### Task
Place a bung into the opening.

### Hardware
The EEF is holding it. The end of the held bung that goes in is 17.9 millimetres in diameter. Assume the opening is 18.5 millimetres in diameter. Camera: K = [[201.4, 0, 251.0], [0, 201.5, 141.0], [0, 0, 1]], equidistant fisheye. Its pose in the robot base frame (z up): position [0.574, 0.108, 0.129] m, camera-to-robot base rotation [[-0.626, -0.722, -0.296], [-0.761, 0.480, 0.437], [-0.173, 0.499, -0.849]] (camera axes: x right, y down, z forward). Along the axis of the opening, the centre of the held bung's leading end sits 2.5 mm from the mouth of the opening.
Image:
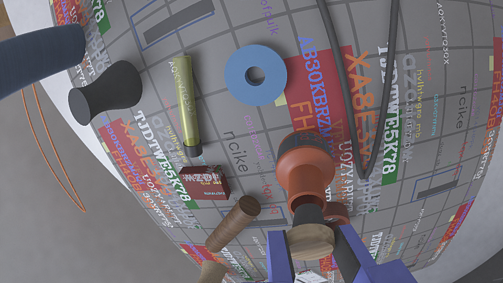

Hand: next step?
Tilt the bung's tail end 4° closer to the camera, pivoting on its leading end. Move the bung 1.8 mm closer to the camera. Then slide it straight in.

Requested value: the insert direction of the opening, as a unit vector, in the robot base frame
[0.00, 0.00, -1.00]

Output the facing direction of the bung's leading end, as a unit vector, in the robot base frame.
[0.07, -0.02, -1.00]

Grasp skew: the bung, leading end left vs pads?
No
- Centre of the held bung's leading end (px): (308, 211)
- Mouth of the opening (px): (307, 206)
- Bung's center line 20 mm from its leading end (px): (309, 243)
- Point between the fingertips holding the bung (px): (308, 239)
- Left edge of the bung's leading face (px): (294, 212)
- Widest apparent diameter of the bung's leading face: 27 px
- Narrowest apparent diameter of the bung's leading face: 16 px
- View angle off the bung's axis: 54°
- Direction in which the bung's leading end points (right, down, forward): [0.15, -0.56, 0.82]
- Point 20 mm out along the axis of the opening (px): (308, 236)
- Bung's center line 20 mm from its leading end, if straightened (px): (308, 242)
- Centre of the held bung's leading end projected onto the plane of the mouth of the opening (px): (308, 208)
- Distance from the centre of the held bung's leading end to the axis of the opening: 1.9 mm
